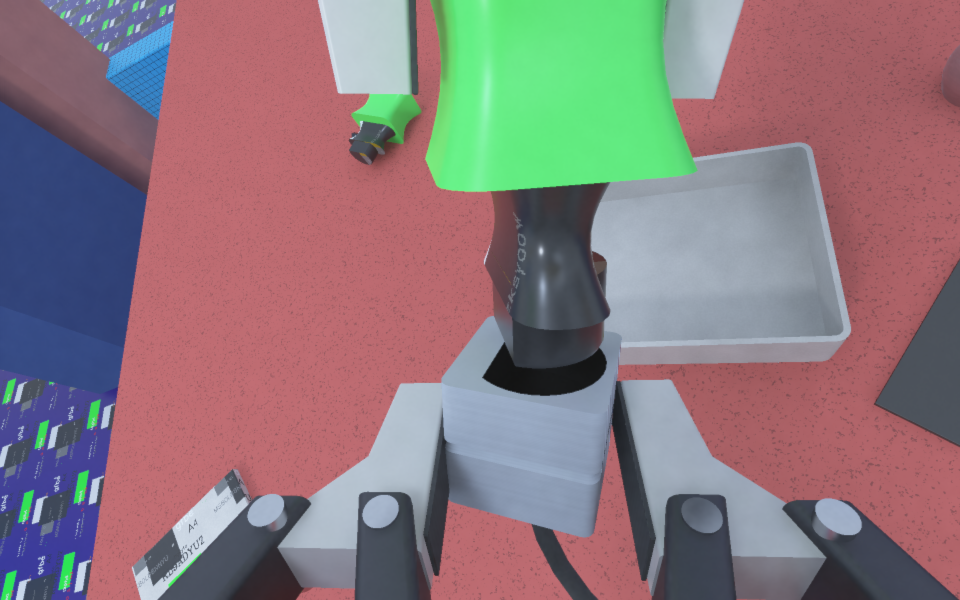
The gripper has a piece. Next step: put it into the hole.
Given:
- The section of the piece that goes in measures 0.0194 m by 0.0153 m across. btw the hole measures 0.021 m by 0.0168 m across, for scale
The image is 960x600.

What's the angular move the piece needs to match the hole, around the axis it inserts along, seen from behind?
27.7 degrees clockwise

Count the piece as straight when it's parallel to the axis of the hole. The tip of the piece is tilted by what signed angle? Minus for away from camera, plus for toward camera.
+2.1°

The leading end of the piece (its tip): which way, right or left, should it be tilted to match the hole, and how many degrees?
Left, 2.6°
